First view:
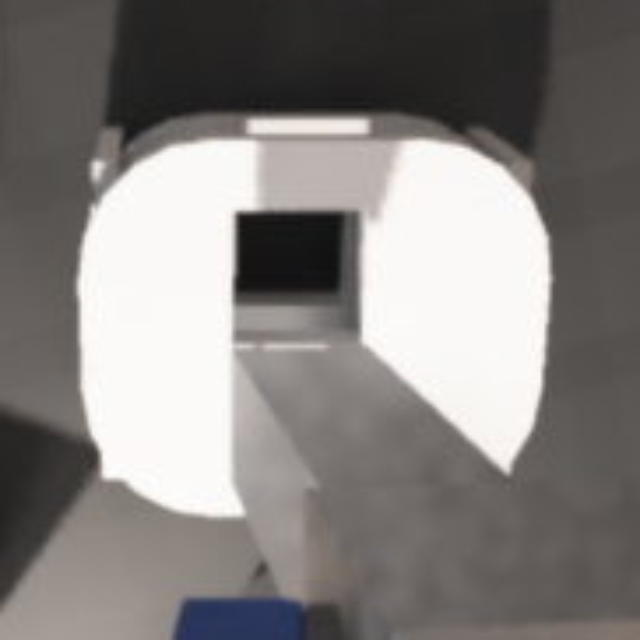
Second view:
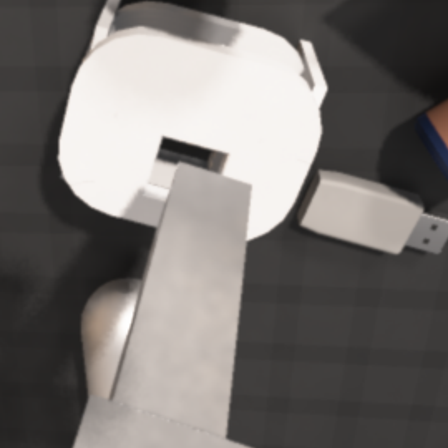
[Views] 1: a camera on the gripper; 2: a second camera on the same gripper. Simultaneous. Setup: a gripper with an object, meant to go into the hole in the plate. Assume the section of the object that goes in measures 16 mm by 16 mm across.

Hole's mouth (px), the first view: (298, 277)
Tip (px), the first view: (298, 414)
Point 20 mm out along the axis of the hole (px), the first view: (311, 313)
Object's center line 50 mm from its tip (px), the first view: (391, 545)
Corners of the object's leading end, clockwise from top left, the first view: (229, 347), (367, 344), (364, 478), (230, 483)
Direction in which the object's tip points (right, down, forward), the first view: [-0.14, -0.34, 0.93]
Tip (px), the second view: (204, 203)
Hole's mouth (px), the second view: (185, 174)
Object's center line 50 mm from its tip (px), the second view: (171, 367)
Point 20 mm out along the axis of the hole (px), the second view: (183, 215)
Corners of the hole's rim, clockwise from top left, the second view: (162, 136), (228, 154), (207, 211), (144, 194)
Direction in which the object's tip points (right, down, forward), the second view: [0.22, -0.54, 0.81]
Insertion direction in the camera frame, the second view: [0.13, -0.51, 0.85]
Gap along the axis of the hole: 0.029 m
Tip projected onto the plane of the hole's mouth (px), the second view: (204, 144)
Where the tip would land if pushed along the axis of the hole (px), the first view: (281, 350)
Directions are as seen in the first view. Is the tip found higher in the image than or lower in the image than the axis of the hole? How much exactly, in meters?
Lower, 0.010 m
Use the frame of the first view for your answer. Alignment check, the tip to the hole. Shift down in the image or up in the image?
Up
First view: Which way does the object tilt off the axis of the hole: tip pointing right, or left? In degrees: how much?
Left, 4.8 degrees
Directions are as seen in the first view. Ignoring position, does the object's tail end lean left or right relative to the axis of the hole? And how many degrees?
Right, 4.8 degrees
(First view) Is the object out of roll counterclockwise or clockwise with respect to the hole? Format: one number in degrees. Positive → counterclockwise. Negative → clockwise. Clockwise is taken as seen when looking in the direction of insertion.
0.0
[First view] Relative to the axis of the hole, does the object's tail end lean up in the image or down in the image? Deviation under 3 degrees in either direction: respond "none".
Up
